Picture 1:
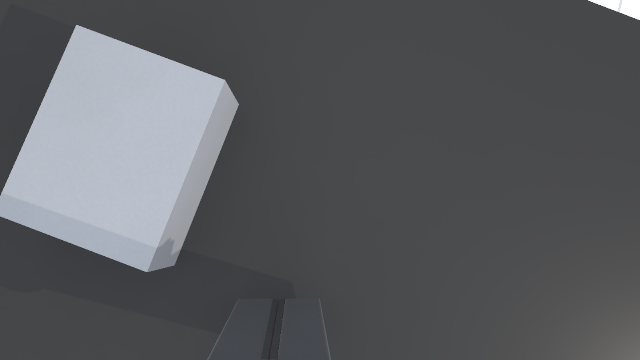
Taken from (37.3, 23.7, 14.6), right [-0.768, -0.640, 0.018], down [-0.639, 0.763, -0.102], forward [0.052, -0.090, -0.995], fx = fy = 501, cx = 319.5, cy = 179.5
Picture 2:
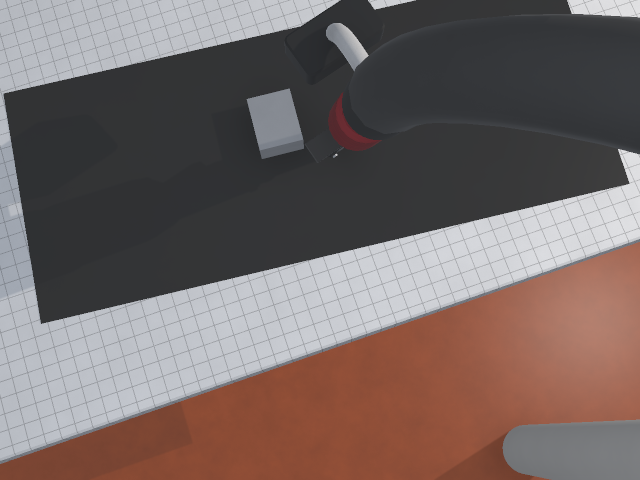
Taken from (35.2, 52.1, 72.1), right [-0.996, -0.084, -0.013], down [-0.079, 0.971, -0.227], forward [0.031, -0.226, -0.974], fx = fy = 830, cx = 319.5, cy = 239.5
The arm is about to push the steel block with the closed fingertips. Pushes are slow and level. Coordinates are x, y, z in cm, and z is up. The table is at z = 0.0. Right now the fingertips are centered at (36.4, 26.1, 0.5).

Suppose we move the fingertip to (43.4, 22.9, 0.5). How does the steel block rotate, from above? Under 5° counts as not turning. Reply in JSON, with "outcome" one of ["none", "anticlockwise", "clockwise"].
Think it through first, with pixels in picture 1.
The push goes from (279, 322) to (166, 72).
In picture 1, it goes mostly up.
The center of mass is at (128, 153). Projected to the push's height, it's at (137, 156).
The push's line passes right of the center of mass.
Pushing up, right of the center of mass, turns it counterclockwise.
Answer: {"outcome": "anticlockwise"}
